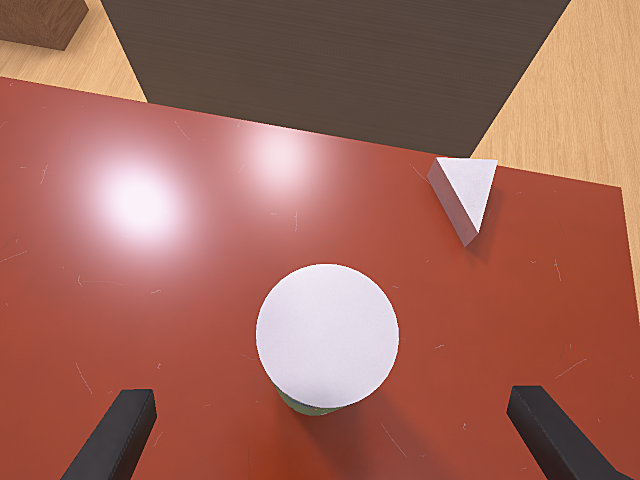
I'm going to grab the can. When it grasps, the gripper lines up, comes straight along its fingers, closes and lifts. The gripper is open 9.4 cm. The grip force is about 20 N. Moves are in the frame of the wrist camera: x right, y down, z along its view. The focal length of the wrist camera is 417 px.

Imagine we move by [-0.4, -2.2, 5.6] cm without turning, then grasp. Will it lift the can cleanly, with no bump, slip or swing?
Yes

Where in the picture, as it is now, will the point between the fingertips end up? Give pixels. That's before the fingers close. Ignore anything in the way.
[319, 292]
